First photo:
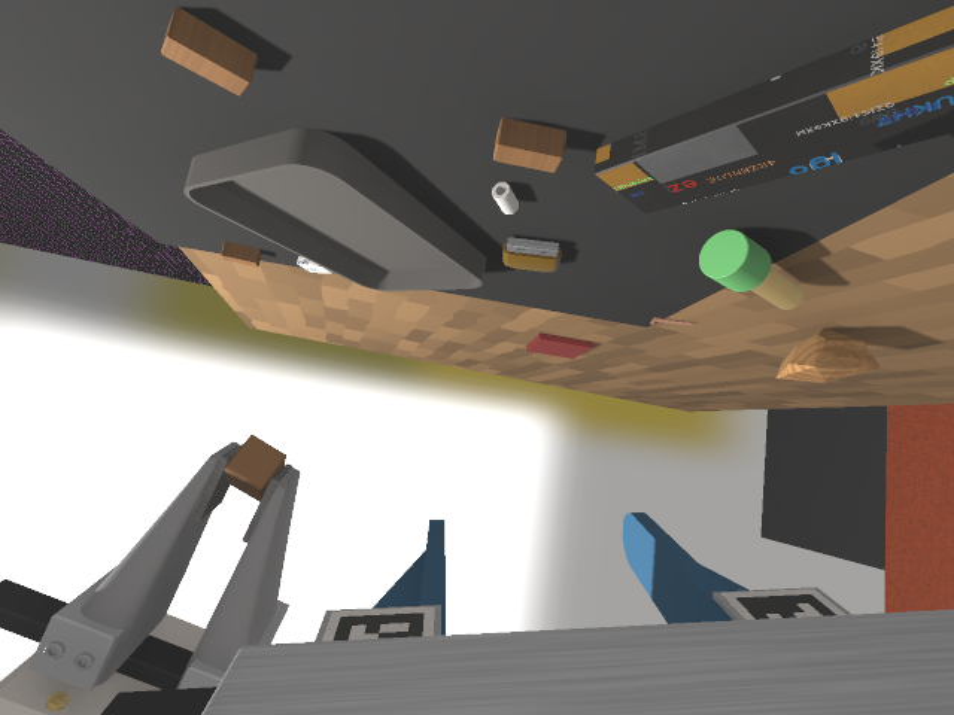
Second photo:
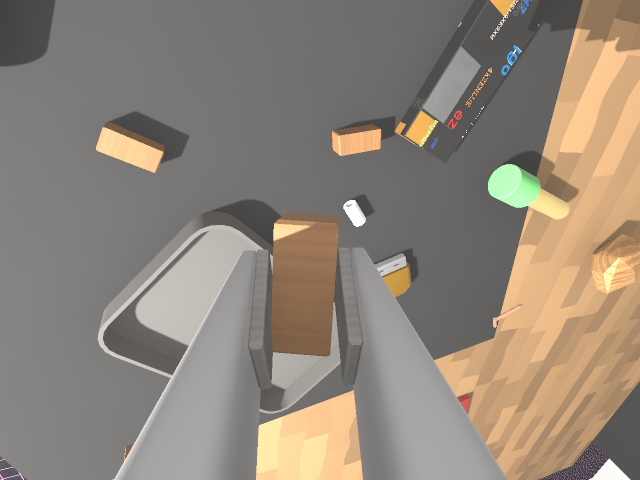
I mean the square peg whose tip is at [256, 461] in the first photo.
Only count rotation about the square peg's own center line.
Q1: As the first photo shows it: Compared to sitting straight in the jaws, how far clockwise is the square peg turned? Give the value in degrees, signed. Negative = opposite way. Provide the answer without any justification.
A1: 6
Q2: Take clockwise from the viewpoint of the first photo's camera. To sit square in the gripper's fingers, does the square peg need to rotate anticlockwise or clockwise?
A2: Anticlockwise
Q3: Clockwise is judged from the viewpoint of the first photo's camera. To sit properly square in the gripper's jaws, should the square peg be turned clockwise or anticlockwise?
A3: Anticlockwise
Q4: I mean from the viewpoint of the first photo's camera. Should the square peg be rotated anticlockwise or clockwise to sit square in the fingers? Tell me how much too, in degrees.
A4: Anticlockwise, 6°
